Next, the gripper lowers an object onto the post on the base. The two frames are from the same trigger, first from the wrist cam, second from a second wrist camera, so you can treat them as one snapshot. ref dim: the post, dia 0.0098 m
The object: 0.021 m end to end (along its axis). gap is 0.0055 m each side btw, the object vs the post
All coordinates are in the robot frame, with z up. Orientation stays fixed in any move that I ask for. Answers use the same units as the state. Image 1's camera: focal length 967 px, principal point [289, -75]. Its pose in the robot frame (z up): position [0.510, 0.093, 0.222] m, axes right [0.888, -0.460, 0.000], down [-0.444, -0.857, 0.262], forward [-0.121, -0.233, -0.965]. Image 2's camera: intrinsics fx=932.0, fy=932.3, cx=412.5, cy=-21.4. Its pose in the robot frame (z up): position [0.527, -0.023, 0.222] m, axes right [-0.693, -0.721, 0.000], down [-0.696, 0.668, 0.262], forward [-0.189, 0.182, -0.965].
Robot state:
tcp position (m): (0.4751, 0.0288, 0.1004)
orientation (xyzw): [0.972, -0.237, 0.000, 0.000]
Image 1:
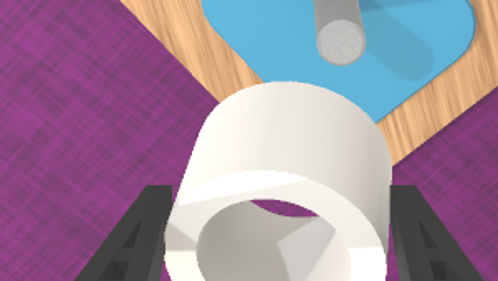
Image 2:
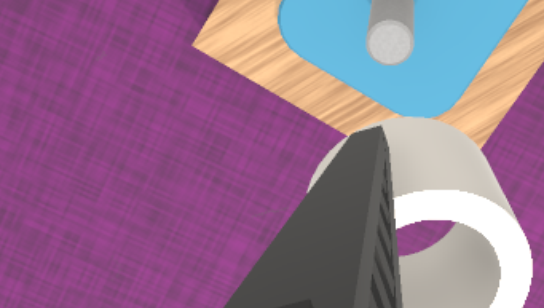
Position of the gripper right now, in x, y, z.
(0.4751, 0.0288, 0.1004)
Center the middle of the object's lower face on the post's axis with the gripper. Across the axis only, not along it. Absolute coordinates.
(0.4838, 0.0243, 0.1004)
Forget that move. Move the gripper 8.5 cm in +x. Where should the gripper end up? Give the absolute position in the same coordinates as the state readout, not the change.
(0.5601, 0.0288, 0.1004)
